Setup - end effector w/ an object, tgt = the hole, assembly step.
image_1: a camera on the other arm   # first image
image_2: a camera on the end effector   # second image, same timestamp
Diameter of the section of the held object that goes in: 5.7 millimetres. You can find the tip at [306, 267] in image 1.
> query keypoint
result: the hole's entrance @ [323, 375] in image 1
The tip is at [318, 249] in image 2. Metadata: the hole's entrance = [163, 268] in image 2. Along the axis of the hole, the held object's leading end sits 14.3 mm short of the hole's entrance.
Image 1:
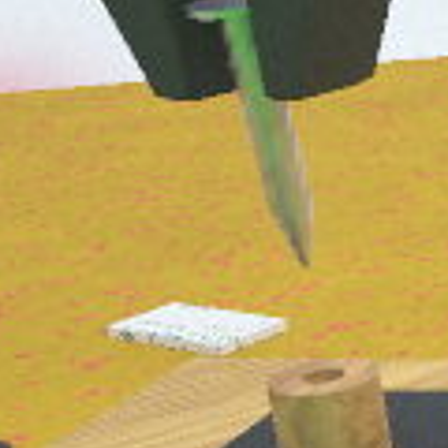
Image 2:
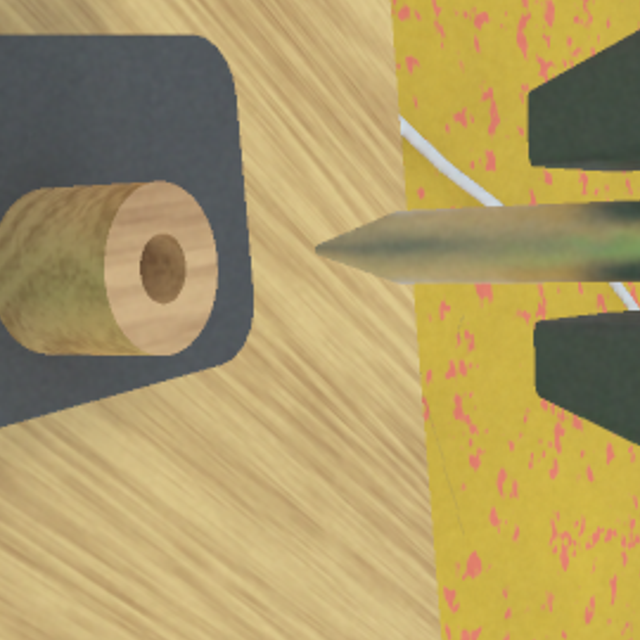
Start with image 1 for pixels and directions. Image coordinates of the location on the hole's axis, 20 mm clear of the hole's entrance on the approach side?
[297, 230]
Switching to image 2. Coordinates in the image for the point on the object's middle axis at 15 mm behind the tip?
[468, 245]
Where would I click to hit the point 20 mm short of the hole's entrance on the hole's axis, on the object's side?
[361, 264]
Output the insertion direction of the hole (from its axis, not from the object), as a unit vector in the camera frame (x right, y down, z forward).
[-0.83, 0.03, 0.55]
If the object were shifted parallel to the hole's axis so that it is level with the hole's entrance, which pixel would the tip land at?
[180, 253]
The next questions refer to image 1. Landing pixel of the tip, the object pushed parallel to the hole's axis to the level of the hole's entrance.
[324, 369]
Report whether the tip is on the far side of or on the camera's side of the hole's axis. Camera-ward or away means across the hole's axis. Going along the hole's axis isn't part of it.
far side
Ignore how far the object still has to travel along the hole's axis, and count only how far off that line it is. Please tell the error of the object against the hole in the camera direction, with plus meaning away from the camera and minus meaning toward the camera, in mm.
+2.6 mm
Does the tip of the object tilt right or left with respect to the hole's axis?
right
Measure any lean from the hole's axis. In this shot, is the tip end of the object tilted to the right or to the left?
It's tilted to the right.
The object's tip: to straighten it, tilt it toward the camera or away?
Toward, by 6°.
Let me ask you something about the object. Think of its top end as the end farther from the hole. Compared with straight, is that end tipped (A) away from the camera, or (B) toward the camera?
B
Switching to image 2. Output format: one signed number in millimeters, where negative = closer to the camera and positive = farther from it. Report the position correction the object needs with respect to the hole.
-2.3
